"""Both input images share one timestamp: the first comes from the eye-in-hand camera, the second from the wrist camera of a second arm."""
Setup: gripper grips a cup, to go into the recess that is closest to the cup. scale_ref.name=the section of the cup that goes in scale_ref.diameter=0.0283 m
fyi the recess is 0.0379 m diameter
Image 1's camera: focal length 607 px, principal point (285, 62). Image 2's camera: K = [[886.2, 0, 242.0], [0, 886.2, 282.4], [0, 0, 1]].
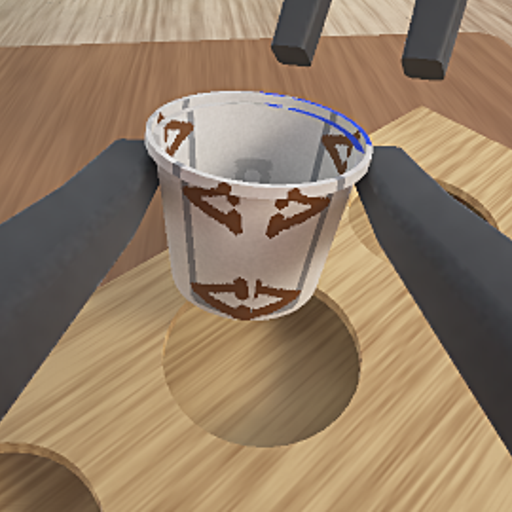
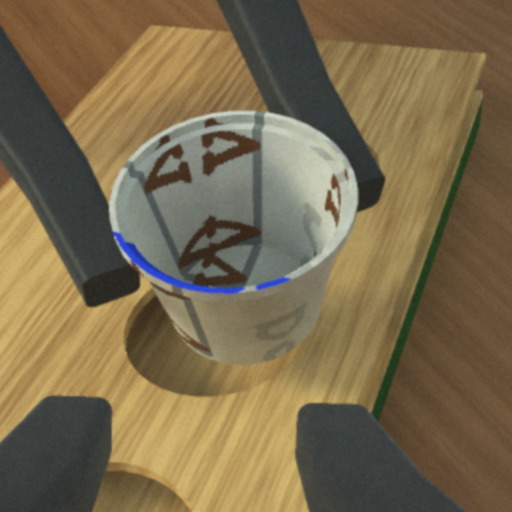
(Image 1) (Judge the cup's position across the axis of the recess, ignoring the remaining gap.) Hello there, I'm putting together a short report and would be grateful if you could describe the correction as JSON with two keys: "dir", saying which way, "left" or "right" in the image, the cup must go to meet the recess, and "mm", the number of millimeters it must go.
{"dir": "right", "mm": 4.5}

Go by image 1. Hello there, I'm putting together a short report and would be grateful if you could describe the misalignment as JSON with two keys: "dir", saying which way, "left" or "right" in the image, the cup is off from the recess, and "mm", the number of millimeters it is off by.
{"dir": "left", "mm": 4.5}

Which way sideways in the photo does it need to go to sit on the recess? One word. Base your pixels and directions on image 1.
right

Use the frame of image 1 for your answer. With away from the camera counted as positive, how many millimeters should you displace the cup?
-8.3 mm

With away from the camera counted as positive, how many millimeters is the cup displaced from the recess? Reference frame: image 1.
8.3 mm

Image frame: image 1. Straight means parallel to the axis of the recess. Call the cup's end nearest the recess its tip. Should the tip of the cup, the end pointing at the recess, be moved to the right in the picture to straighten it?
Yes

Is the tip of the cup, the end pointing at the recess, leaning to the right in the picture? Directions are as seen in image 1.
No

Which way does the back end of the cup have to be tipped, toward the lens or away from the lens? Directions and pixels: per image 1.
Toward the lens
